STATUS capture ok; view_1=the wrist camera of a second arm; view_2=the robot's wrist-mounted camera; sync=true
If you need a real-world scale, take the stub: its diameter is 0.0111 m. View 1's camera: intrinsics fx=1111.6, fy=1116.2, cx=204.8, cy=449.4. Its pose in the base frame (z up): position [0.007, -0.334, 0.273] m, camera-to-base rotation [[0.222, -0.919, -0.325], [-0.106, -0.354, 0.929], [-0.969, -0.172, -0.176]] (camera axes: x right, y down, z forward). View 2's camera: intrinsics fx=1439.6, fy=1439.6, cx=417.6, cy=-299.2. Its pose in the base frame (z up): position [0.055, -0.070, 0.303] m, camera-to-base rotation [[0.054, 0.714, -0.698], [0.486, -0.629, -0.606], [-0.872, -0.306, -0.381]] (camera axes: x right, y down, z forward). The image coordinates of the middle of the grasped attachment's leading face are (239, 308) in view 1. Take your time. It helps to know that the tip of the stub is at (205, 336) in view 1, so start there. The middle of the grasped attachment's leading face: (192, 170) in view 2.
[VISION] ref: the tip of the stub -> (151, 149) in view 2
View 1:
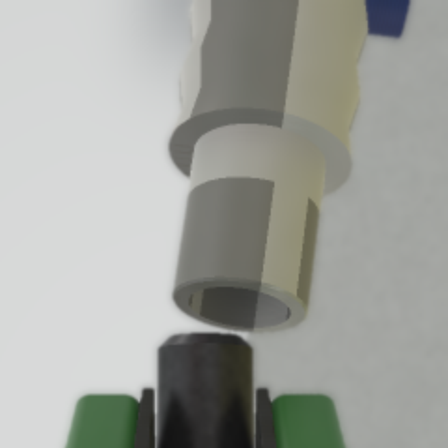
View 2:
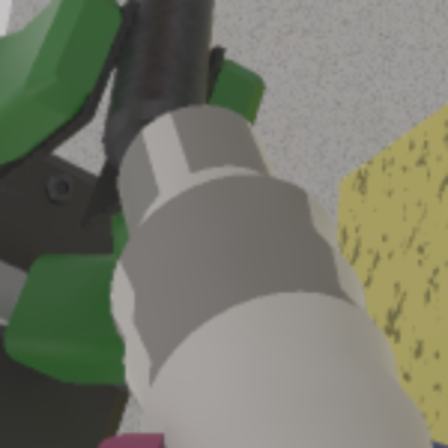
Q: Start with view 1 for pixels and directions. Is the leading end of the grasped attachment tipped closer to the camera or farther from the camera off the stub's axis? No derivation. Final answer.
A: Closer
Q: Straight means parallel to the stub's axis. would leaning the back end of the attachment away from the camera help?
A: no
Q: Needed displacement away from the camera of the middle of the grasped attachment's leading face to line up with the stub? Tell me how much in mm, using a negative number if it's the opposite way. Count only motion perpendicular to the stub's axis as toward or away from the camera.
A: -2.6
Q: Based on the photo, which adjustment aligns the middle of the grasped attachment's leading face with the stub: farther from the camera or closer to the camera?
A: Closer
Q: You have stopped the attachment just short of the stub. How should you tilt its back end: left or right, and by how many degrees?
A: Left, 8°
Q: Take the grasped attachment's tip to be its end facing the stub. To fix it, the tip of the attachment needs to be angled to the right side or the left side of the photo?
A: It needs to be angled to the right side.
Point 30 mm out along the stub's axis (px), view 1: (205, 73)
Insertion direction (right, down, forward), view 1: [0.00, 1.00, -0.02]
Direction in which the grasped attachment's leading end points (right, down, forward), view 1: [-0.14, 0.96, -0.25]
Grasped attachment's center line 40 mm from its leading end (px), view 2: (279, 431)
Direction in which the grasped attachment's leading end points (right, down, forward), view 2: [-0.32, -0.25, 0.91]
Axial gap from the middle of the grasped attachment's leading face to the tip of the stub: 3.6 mm
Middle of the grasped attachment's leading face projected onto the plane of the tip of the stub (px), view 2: (194, 149)
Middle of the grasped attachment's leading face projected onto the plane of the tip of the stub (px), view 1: (239, 339)
